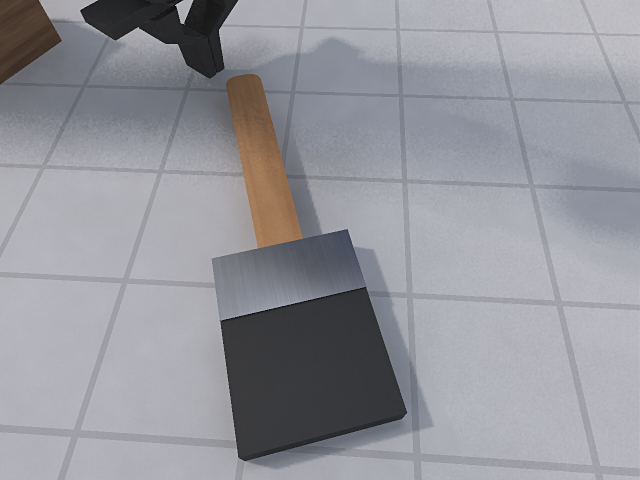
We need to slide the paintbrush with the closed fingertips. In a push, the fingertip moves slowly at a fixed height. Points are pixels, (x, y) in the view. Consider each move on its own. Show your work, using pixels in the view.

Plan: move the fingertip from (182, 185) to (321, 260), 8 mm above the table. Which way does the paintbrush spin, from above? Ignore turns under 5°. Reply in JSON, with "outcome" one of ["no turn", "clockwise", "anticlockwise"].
Center of mass: (283, 259)
Looking along the push, its line passes 6 mm left of the center of mass.
Pushing on the left turns it clockwise.
Answer: {"outcome": "clockwise"}

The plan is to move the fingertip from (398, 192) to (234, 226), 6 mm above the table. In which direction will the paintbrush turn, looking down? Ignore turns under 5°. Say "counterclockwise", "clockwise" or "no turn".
Center of mass: (283, 259)
Looking along the push, its line passes 20 mm right of the center of mass.
Pushing on the right turns it counterclockwise.
Answer: counterclockwise
